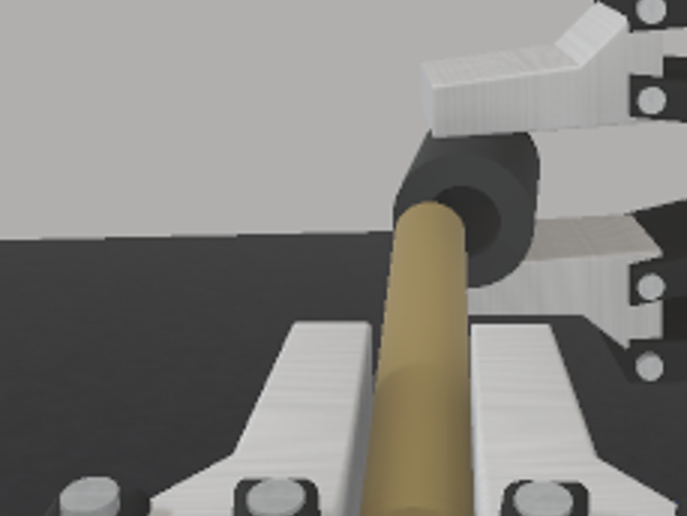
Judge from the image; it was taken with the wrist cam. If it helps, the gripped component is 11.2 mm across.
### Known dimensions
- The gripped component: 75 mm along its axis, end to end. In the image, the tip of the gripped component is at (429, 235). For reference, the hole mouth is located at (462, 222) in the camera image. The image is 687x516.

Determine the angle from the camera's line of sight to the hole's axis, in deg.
21 degrees

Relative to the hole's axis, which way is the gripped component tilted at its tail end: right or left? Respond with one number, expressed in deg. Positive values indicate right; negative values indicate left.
7

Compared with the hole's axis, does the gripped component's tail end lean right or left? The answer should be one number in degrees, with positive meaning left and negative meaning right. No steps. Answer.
-7

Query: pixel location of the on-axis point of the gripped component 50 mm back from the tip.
(422, 409)

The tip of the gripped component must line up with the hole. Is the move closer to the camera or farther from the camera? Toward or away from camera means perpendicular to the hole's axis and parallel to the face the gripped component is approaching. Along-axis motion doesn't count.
closer

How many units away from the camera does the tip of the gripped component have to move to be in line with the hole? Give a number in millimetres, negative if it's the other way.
-3

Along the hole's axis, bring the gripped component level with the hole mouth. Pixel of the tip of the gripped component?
(430, 232)

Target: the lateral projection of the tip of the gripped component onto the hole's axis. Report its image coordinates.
(462, 224)

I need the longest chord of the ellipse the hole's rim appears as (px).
76 px

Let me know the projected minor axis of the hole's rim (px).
71 px

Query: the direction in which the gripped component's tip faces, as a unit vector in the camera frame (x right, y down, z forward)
[0.04, -0.25, 0.97]

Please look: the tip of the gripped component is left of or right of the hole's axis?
left

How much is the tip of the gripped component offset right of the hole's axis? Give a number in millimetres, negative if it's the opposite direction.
-4

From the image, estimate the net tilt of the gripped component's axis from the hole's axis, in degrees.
7 degrees
